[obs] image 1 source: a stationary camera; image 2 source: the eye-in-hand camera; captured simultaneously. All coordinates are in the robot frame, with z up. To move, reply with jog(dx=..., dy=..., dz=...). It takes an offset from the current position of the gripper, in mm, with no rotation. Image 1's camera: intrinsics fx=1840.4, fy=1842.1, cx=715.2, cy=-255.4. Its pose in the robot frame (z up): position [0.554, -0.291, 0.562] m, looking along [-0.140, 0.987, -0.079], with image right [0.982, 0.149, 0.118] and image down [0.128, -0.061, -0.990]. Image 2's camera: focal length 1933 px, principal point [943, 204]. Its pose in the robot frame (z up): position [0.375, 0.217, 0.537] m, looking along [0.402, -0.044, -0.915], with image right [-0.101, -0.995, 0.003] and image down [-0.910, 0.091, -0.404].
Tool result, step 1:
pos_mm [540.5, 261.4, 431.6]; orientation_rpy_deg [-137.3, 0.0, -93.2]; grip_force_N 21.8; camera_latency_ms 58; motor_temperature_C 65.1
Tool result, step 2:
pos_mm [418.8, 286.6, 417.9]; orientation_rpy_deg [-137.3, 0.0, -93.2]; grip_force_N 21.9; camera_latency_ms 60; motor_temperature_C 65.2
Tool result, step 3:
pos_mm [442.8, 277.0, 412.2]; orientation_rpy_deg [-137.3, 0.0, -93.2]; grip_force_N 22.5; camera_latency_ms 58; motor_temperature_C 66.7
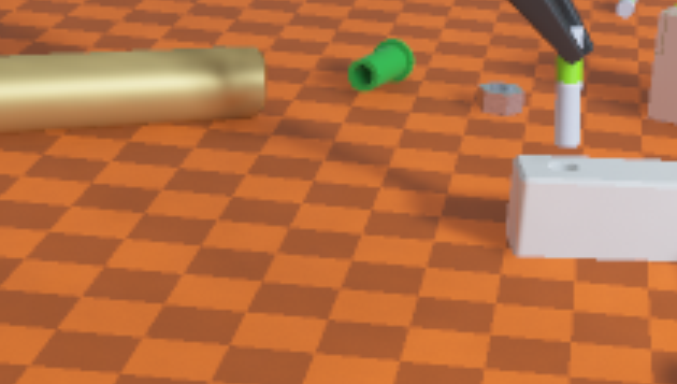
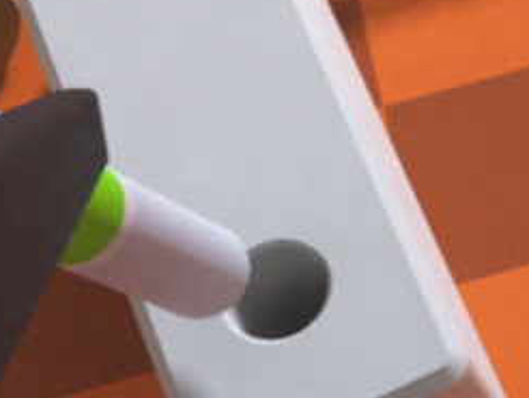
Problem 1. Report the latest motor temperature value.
66.7 C

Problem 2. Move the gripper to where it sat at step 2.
jog(dx=-24.0, dy=9.6, dz=5.7)

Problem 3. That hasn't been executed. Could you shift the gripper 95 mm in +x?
jog(dx=95.0, dy=0.0, dz=0.0)
